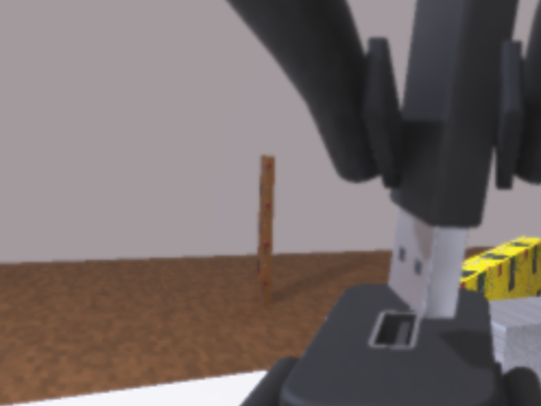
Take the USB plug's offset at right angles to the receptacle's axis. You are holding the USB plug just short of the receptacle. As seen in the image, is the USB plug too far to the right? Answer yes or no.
Yes
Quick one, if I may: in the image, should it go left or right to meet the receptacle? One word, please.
left
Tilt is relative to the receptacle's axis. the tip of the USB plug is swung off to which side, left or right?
left
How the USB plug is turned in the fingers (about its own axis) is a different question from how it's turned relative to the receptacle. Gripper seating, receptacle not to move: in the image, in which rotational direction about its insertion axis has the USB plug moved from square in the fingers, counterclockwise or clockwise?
Counterclockwise
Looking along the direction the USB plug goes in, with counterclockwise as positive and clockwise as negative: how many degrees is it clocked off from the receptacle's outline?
28°
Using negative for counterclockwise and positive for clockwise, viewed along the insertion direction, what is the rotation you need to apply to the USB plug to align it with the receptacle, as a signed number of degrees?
+28°
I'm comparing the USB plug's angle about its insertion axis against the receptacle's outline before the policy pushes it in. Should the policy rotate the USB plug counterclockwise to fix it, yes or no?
No.
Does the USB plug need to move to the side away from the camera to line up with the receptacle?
Yes
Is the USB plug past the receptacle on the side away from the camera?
No
